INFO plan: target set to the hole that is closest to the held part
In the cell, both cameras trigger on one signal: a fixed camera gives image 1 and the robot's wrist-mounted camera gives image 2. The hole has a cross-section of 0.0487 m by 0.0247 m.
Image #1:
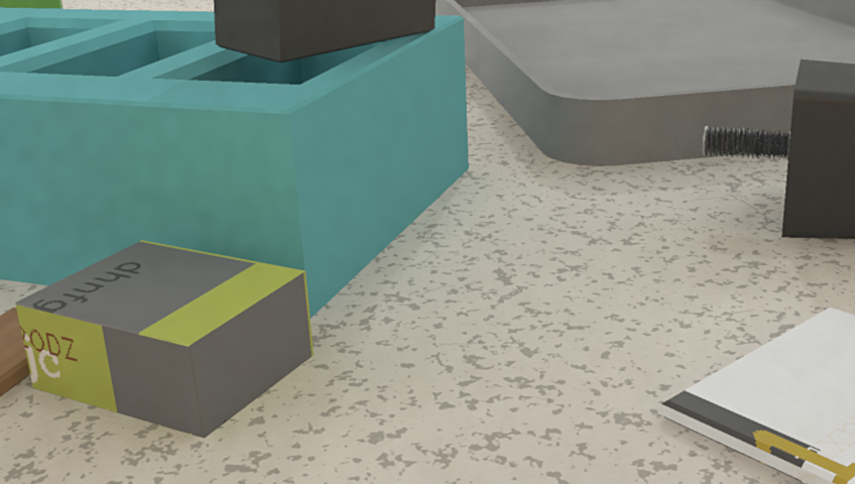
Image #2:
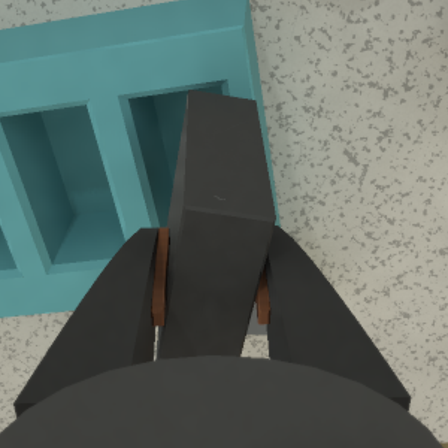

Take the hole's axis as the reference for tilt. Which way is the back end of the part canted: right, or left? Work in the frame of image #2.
It's canted right.
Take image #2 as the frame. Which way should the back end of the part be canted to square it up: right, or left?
It should be canted left.
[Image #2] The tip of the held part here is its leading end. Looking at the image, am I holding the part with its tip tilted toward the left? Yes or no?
Yes
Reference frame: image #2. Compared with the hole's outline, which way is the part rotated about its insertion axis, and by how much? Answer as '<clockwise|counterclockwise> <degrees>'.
clockwise 19.7
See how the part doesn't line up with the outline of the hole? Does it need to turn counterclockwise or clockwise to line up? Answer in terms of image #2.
counterclockwise
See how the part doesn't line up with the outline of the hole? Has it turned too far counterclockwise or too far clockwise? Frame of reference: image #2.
clockwise
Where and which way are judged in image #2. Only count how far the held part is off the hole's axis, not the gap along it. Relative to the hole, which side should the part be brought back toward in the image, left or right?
Left
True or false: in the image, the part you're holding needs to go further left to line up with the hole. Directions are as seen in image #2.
True
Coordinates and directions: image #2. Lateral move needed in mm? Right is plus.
-4.2 mm
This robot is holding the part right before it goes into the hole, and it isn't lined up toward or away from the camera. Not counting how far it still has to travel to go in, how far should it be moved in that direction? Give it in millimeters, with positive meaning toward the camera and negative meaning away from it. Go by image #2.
-5.3 mm
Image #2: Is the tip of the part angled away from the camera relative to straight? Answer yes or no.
yes
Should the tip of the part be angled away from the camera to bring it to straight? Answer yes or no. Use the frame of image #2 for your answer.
no
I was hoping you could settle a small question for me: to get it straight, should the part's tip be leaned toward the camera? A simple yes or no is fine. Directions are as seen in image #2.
Yes
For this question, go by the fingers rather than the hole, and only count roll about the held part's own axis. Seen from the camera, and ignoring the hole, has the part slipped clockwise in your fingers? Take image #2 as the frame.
Yes
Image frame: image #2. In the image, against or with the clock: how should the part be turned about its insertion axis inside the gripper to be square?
against the clock
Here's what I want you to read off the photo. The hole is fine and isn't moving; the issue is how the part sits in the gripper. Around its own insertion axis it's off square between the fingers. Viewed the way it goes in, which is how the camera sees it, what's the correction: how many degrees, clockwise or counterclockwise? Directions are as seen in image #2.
10.6 degrees counterclockwise
